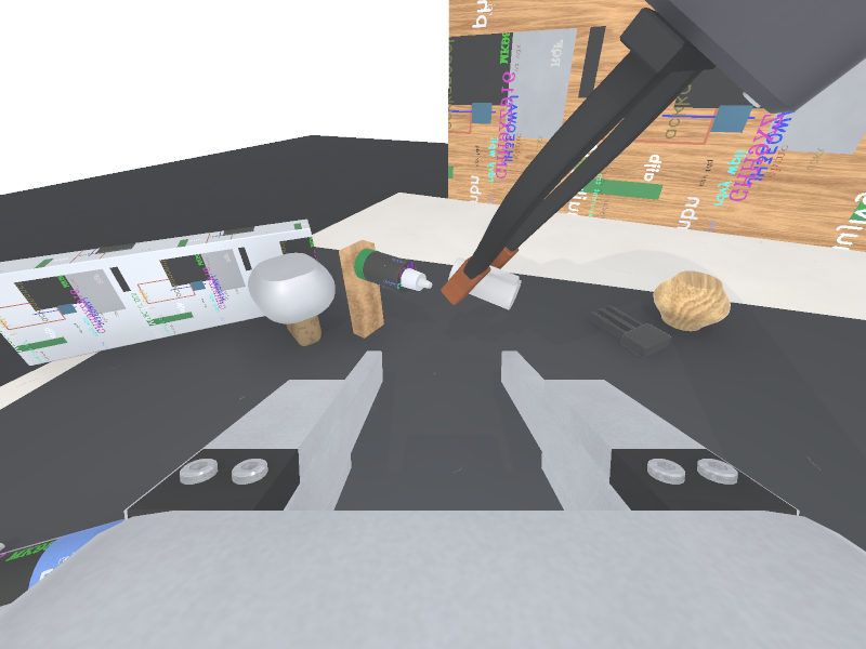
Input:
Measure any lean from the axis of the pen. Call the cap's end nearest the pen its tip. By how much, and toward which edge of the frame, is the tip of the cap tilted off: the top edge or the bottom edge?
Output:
4° toward the top edge

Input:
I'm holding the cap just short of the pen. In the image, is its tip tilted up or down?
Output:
Up

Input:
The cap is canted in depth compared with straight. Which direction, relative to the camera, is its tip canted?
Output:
Toward the camera

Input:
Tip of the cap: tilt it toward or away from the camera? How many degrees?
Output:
Away, 13°

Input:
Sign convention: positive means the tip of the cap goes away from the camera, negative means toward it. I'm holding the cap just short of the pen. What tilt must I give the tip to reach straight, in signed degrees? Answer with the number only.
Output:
13

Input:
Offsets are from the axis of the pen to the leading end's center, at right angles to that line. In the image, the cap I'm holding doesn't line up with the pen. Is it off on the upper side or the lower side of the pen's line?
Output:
upper

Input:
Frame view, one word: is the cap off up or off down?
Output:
up
